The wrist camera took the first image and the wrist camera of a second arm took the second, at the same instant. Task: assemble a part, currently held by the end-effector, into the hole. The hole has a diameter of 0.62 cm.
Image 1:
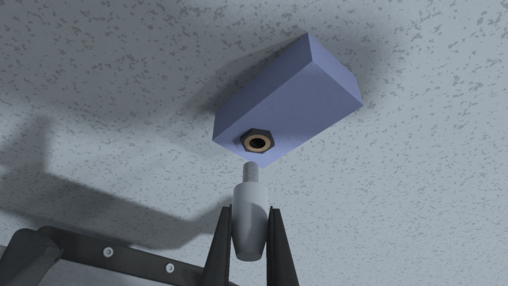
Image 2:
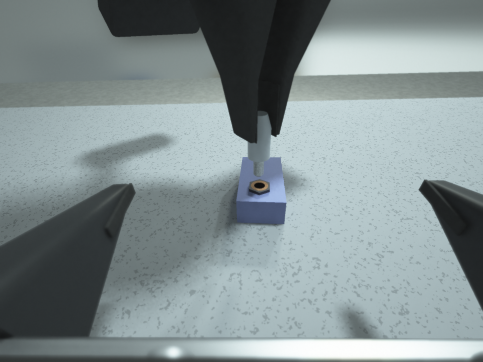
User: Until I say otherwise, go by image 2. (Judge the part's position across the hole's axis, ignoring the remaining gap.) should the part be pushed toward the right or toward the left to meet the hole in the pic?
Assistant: toward the right
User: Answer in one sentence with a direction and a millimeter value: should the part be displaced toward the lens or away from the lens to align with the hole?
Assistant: It should be displaced 3 mm away from the lens.
